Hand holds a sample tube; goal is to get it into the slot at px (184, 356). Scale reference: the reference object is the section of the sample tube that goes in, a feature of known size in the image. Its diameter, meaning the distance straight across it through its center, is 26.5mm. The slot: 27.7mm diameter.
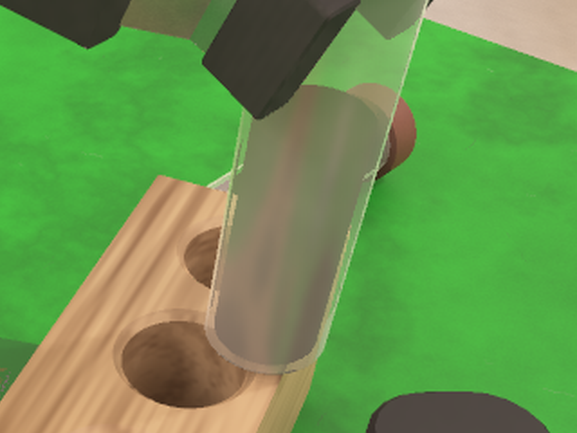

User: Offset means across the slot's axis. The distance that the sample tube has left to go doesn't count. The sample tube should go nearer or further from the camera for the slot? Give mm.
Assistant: Nearer, 9 mm.
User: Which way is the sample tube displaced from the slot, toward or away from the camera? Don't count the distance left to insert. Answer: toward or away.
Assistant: away
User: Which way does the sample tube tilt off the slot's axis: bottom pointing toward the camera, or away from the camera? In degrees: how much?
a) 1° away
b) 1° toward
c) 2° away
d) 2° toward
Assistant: c
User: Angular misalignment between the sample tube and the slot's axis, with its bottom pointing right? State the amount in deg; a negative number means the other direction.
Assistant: -1
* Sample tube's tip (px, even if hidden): [264, 333]
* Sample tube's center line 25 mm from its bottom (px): [284, 248]
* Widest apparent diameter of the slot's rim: 126 px
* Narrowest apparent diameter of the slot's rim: 86 px
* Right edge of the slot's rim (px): [247, 366]
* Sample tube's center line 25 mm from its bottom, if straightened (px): [282, 244]
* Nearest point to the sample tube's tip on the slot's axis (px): [185, 349]
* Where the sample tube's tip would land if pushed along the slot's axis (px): [262, 341]
